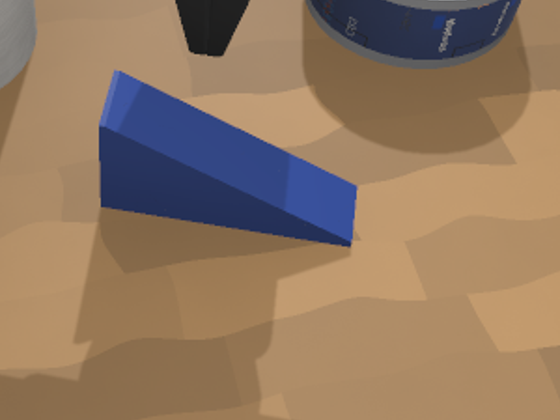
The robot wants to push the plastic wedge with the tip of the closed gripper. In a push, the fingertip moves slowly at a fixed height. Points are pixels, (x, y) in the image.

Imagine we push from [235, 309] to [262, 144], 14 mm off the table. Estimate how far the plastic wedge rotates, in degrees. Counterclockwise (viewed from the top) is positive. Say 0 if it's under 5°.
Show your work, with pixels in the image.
In the image, it goes mostly up.
The center of mass is at [195, 167].
The push's line passes right of the center of mass.
Pushing up, right of the center of mass, turns it counterclockwise.
Answer: 41
